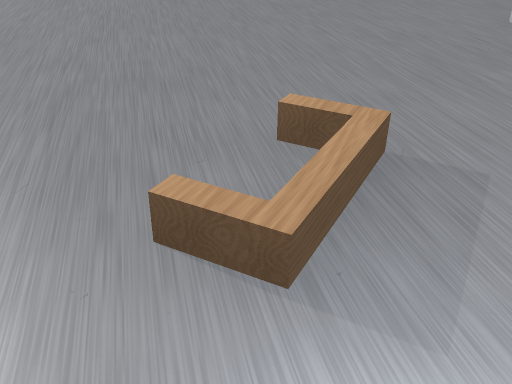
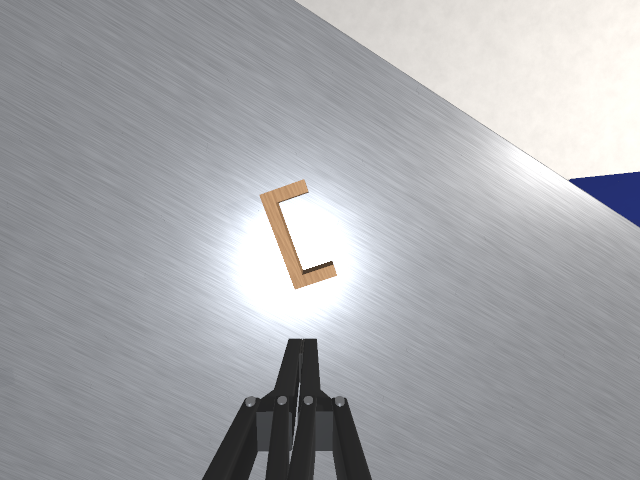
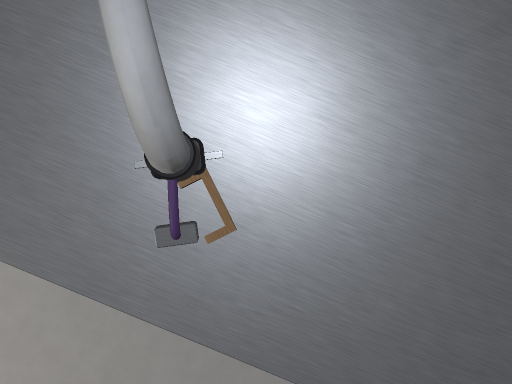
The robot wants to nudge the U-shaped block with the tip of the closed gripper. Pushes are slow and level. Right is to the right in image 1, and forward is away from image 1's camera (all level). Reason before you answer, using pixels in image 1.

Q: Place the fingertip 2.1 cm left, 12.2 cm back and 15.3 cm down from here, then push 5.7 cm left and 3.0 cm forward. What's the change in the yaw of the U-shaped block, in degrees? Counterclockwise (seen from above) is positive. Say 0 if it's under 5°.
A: Center of mass: [308, 172]
Path: [353, 237] to [200, 193]
Looking along the push, its line passes 5.1 cm left of the center of mass.
Pushing on the left turns it clockwise.
Answer: -32
